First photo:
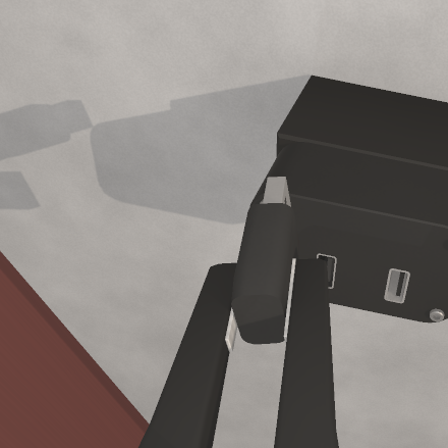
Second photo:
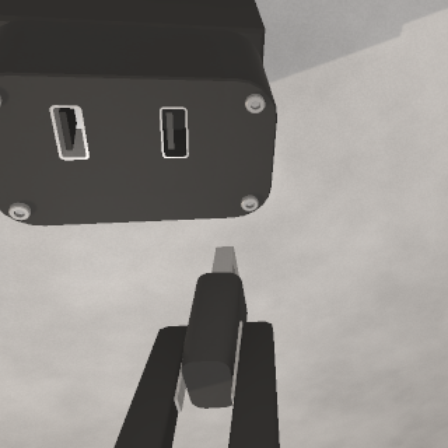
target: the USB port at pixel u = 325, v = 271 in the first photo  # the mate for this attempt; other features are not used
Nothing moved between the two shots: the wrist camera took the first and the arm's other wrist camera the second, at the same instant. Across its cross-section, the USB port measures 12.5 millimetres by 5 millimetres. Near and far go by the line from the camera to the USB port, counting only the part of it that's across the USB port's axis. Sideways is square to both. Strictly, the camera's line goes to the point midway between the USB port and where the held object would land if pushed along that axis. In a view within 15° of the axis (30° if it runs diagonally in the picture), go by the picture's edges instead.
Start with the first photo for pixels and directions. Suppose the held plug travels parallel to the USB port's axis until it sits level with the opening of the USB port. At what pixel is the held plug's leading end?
(290, 173)
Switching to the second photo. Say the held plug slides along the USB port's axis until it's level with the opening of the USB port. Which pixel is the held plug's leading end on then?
(224, 239)
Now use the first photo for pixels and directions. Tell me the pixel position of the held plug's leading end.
(280, 194)
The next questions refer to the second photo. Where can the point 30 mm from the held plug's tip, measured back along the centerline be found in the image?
(214, 355)
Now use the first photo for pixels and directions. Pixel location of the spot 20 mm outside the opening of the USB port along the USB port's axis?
(307, 324)
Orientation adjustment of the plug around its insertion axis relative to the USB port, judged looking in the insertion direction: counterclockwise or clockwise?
clockwise
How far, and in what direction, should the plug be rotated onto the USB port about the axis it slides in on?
9 degrees clockwise
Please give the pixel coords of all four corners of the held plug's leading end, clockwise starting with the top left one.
(267, 176), (285, 175), (292, 211), (274, 212)
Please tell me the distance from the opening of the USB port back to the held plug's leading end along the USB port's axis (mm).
9 mm
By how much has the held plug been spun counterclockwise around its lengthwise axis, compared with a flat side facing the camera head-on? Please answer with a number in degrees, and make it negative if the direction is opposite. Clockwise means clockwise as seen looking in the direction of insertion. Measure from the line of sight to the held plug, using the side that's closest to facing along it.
15
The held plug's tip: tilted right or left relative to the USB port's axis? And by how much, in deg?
Left, 12°
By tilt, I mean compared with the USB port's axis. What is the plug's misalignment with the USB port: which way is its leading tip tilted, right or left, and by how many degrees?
Left, 12 degrees
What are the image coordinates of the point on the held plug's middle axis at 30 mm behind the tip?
(265, 288)
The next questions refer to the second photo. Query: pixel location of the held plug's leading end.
(228, 263)
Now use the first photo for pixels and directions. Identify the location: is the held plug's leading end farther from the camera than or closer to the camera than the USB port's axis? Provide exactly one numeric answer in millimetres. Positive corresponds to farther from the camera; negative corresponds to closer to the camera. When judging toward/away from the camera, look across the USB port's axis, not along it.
-30
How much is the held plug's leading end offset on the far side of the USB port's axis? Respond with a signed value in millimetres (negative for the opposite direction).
-30
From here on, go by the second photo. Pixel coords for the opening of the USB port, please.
(174, 133)
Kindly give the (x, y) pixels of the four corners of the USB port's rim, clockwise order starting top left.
(161, 108), (185, 109), (186, 156), (164, 156)
